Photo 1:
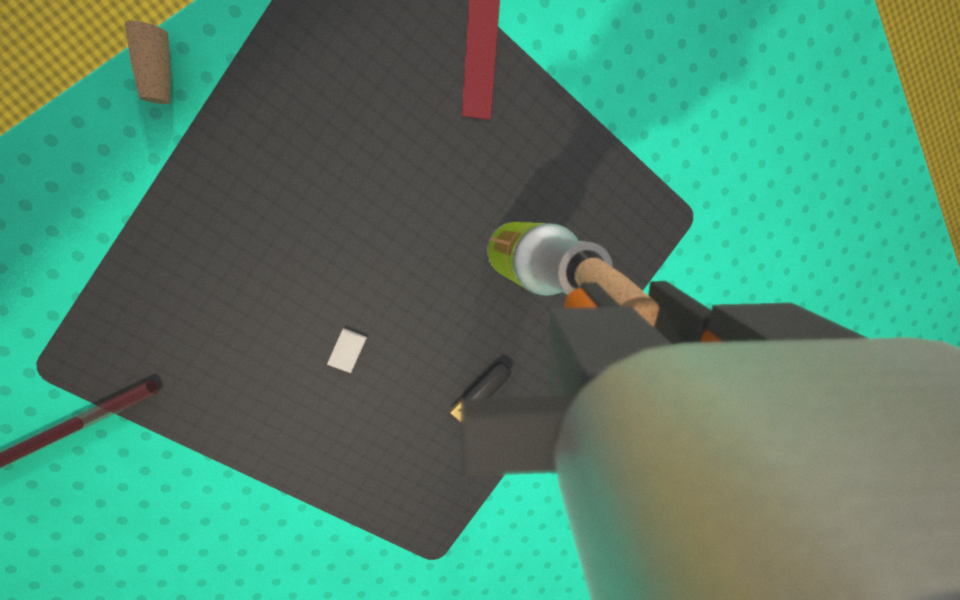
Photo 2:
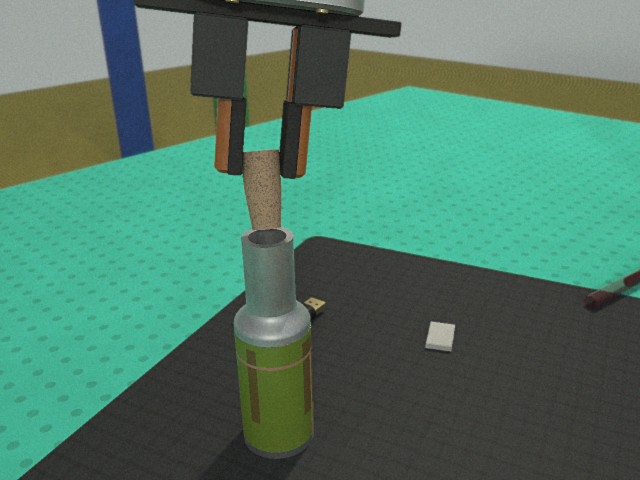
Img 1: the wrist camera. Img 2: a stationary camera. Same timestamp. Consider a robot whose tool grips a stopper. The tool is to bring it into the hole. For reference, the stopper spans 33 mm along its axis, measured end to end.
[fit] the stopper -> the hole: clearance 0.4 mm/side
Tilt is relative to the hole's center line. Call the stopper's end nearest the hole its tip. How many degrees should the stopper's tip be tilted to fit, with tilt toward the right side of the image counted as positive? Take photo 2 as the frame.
-2°

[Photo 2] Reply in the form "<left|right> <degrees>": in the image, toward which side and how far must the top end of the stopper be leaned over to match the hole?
right 2

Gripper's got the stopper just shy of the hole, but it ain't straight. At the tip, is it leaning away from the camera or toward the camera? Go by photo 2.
Toward

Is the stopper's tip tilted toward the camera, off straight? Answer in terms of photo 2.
Yes.

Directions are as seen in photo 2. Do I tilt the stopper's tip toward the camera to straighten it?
No.
